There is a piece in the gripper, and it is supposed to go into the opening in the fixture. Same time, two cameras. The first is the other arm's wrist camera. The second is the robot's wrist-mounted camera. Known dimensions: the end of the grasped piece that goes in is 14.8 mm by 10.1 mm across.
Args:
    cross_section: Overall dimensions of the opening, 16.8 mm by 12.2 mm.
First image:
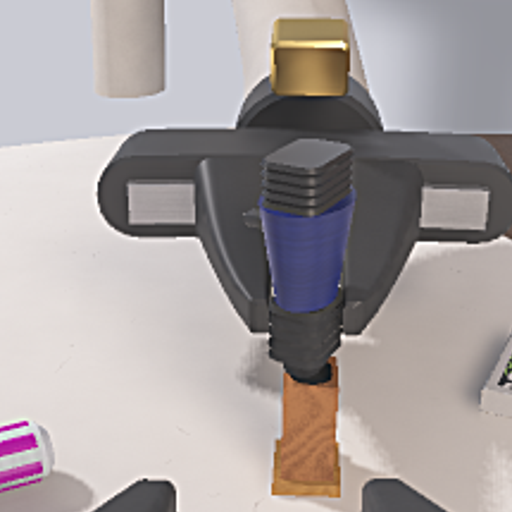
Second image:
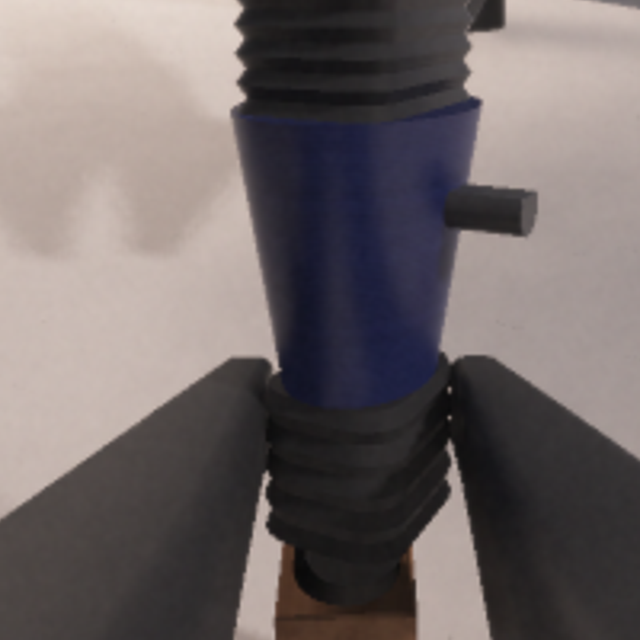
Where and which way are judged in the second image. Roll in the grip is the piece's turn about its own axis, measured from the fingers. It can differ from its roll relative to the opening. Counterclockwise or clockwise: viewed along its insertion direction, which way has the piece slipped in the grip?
It has slipped clockwise in the grip.
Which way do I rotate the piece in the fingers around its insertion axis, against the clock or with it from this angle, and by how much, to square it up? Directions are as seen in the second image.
Against the clock, 27°
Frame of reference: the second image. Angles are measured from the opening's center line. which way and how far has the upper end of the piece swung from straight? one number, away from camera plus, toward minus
+6°
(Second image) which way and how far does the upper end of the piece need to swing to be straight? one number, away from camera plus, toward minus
-6°
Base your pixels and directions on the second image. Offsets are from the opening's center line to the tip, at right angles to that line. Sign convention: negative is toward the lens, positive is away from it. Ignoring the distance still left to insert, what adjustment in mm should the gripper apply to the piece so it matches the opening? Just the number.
1
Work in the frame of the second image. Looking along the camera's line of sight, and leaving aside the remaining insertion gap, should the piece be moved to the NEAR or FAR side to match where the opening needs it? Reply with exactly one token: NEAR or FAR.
FAR
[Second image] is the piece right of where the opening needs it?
yes
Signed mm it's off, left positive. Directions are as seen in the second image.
-2 mm
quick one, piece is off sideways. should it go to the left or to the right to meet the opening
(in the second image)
to the left
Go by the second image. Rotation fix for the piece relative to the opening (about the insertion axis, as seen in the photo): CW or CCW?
CCW
